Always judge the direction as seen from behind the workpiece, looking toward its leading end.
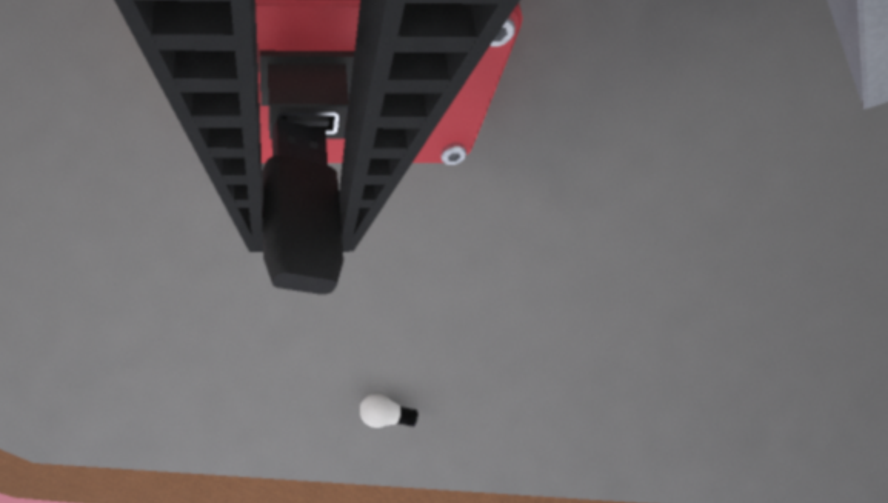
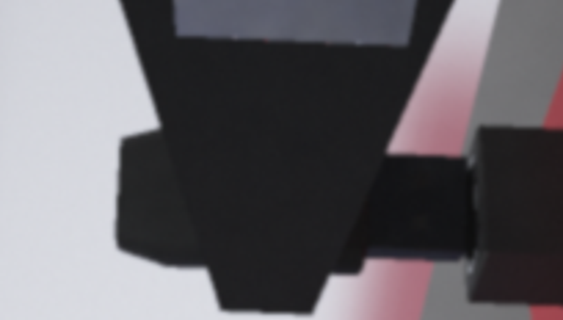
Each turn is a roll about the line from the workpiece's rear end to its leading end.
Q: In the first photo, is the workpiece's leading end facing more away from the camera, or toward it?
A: away
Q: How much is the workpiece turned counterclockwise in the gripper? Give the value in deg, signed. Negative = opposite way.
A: -17
